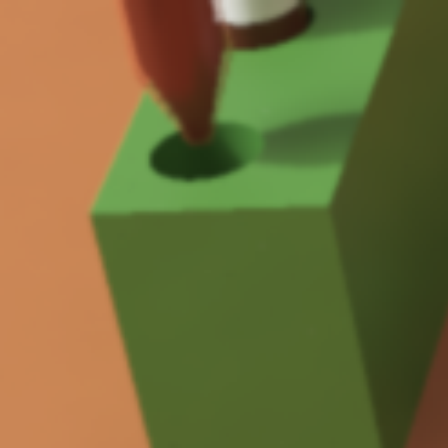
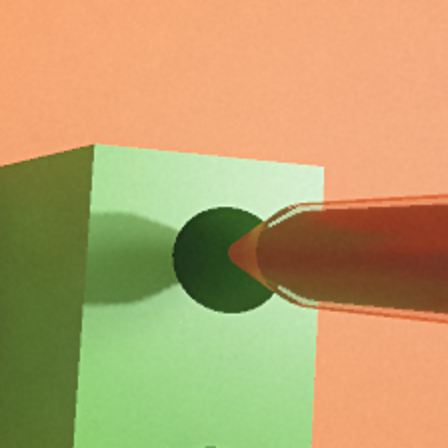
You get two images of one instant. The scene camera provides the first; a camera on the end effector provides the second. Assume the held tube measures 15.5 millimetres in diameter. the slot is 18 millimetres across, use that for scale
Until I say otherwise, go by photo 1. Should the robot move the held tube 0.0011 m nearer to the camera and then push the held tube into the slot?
No. That move goes the wrong way. Move the held tube 0.0011 m further from the camera. Then push it straight in.
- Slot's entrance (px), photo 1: (206, 151)
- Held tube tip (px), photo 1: (200, 139)
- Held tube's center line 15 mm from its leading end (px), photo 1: (180, 53)
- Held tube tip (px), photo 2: (240, 253)
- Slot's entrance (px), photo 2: (228, 259)
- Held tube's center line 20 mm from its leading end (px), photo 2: (349, 256)
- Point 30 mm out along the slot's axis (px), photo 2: (399, 267)
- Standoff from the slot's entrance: 0.0027 m
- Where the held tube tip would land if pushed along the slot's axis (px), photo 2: (228, 253)
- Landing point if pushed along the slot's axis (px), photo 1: (204, 154)
